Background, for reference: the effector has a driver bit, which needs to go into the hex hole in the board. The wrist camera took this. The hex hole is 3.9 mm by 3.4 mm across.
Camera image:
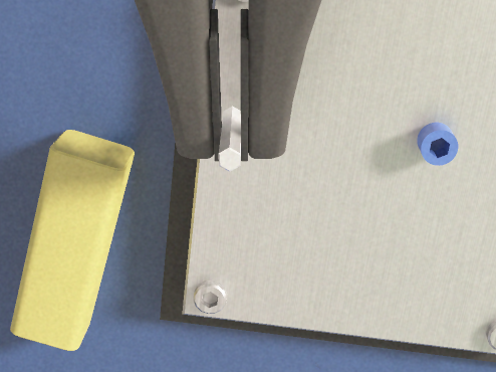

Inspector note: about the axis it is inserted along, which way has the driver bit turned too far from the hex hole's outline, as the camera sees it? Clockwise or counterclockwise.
counterclockwise
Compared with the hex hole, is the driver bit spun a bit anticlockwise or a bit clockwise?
anticlockwise
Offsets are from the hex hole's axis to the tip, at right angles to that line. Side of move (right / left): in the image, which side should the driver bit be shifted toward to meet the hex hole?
Right
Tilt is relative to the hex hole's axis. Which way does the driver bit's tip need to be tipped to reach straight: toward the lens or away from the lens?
Toward the lens, by 2°.
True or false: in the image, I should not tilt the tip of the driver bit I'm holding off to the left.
True
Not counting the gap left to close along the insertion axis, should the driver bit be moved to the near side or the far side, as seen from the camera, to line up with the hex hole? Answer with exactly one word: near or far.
far
